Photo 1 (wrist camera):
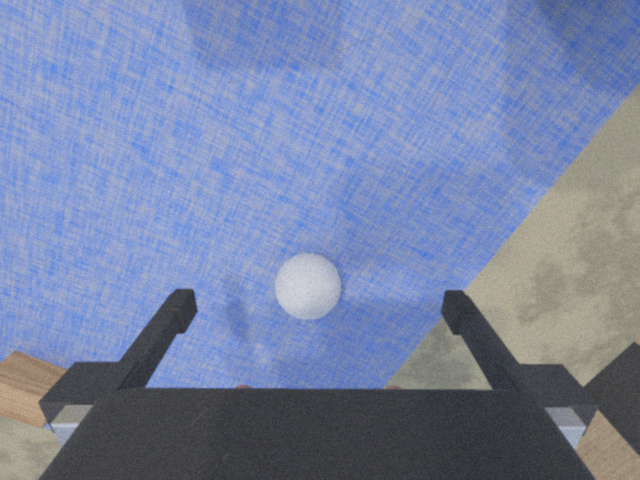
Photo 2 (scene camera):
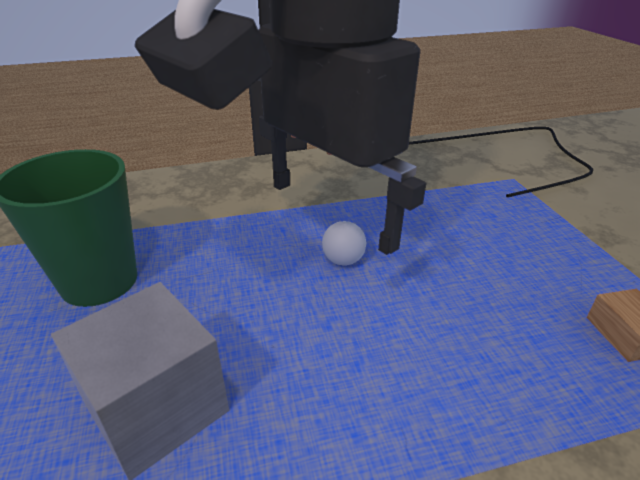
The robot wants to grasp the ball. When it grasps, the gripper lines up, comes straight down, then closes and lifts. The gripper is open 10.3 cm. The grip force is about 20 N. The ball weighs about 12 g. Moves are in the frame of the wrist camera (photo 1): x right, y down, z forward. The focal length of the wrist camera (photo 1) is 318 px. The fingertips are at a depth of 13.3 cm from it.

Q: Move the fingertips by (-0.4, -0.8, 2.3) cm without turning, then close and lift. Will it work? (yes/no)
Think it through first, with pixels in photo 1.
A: Open fingertips: (205, 274) and (414, 275)
Their height above the table: 1.9 cm
Way in: clear.
The fingers overlap it by 1.4 cm from their tips.
Width at the pads: 3.1 cm
Once gripped, the pads press on it about 20° from head-on.
Weight: about 12 g
Center of mass: (308, 285), 0.8 cm horizontally from the middle of where it's gripped
The pads can hold that.
Answer: yes
